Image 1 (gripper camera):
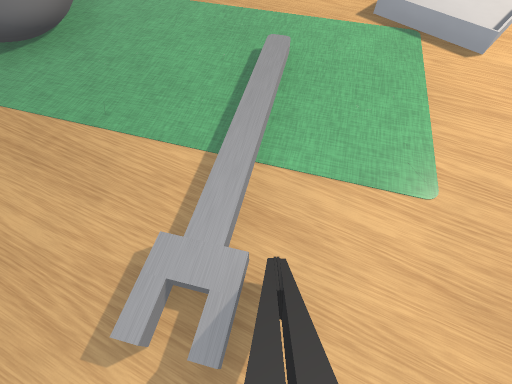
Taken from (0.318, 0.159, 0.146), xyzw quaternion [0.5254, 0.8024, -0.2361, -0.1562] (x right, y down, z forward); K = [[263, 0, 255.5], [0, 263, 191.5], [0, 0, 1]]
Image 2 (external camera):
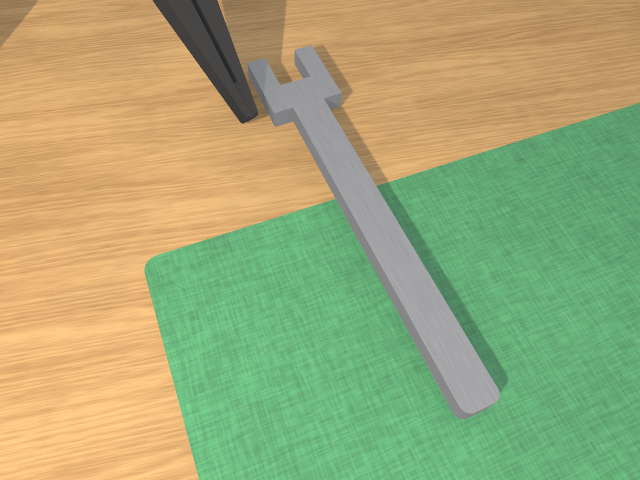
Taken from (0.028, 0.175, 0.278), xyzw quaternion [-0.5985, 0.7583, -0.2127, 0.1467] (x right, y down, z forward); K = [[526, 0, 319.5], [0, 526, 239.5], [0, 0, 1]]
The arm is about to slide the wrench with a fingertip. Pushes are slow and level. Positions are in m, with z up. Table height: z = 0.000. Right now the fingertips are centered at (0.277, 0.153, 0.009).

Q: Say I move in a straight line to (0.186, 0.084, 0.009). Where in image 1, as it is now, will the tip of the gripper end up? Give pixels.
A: (233, 121)

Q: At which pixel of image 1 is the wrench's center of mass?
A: (239, 151)

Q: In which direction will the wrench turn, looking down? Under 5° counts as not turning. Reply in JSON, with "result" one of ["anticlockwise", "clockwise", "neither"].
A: {"result": "neither"}

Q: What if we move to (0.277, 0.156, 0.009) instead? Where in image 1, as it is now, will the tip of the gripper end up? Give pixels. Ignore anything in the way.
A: (280, 271)
